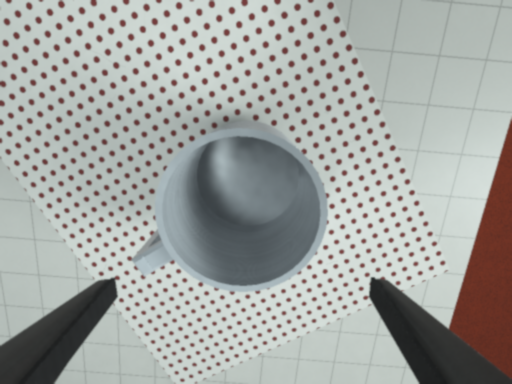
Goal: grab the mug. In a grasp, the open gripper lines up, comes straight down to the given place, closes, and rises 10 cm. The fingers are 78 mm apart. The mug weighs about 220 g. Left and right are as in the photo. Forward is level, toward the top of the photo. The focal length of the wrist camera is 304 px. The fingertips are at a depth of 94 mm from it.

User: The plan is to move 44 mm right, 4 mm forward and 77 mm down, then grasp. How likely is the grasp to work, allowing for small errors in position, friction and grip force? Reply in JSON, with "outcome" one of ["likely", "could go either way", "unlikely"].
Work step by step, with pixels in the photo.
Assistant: Open fingertips: (258, 202) and (401, 201)
Their height above the table: 62 mm
Way in: clear.
The fingers overlap it by 24 mm from their tips.
Width at the pads: 2 mm
Once gripped, the pads press on it head-on.
Weight: about 220 g
Center of mass: (237, 194), 44 mm horizontally from the middle of where it's gripped
The pads can hold that.
Answer: {"outcome": "likely"}
